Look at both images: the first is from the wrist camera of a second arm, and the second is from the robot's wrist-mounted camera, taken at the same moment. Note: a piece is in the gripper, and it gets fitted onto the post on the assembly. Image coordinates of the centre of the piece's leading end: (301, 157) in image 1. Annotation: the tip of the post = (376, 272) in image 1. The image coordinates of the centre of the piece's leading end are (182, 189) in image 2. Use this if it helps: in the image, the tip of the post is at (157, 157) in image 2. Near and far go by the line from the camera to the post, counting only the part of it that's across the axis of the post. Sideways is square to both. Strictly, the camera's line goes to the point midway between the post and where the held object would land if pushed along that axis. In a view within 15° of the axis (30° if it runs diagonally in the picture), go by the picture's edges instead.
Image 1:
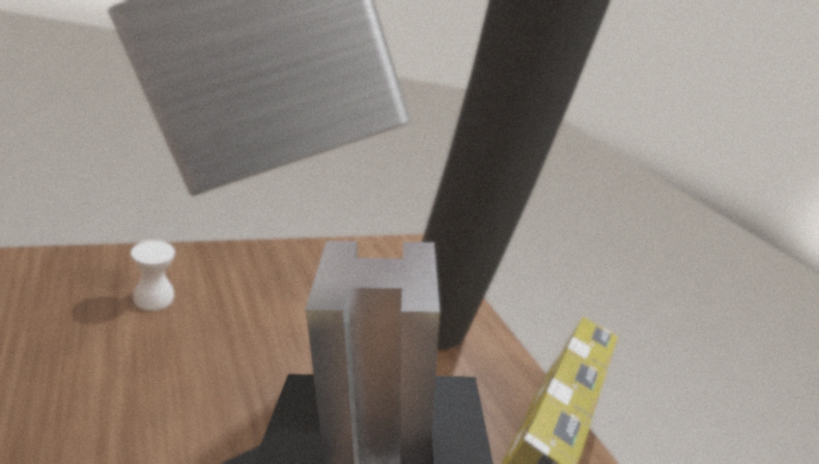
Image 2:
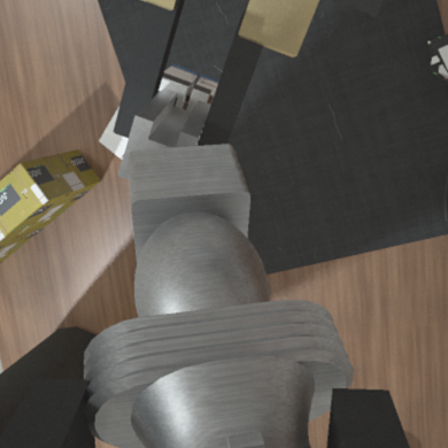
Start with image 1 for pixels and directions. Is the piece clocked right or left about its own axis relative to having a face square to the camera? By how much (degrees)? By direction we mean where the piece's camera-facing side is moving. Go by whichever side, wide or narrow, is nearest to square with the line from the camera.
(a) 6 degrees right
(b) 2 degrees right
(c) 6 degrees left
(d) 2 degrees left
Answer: b

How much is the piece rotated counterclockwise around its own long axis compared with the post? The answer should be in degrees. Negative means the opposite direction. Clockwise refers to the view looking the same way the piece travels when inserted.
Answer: 19

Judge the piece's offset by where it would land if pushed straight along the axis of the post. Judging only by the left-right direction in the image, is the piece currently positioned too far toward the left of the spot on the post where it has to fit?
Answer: Yes

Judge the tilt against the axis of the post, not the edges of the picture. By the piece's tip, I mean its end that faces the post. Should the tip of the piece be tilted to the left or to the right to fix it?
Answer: The tip should be tilted to the left.

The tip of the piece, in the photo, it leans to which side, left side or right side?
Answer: right

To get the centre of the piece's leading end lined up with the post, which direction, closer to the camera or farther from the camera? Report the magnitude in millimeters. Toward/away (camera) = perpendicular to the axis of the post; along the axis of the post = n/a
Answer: 1.7 mm closer

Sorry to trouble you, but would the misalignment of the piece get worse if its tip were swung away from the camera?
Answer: No

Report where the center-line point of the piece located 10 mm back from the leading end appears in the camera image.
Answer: (275, 87)

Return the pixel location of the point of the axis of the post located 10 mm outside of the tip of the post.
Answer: (375, 218)

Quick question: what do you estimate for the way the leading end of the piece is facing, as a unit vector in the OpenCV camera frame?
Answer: [0.30, 0.92, 0.25]

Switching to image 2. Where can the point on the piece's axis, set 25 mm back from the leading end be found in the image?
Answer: (194, 254)

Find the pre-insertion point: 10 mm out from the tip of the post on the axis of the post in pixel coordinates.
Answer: (151, 166)

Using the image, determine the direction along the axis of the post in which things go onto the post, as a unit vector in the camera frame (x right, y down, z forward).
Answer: [0.03, -0.35, 0.93]

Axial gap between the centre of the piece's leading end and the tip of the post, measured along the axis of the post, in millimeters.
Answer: 19.8 mm

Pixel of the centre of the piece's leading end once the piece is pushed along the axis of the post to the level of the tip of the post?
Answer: (189, 168)

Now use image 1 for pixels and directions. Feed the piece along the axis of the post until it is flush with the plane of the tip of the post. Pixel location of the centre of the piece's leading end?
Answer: (314, 271)
